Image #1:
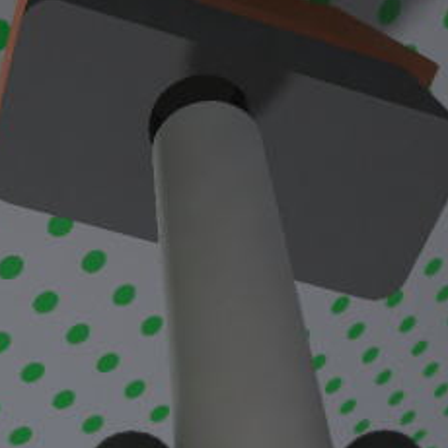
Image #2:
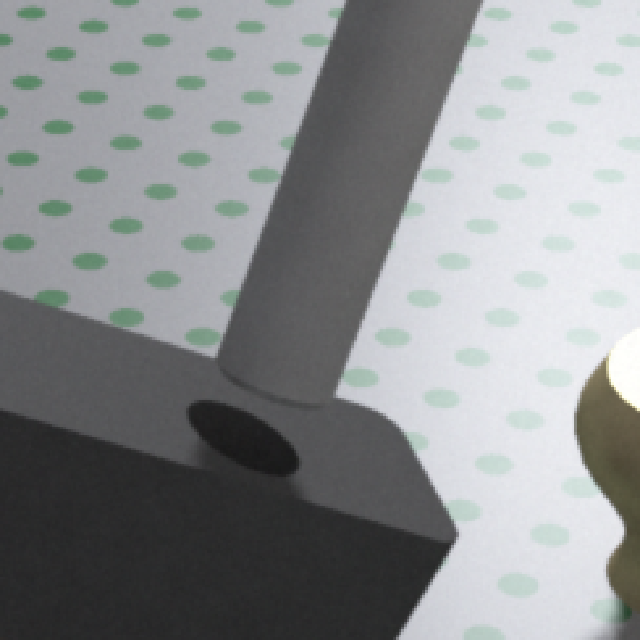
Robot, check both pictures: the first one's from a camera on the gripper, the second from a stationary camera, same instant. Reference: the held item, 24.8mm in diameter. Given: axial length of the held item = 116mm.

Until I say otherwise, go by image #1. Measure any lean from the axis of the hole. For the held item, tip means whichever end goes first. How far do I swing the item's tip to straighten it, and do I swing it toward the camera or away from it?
11°, away from the camera
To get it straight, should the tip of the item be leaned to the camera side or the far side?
Lean it 11° to the far side.
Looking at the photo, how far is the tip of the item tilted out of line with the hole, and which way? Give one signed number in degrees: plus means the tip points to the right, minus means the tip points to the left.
3°
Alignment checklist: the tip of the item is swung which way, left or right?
right
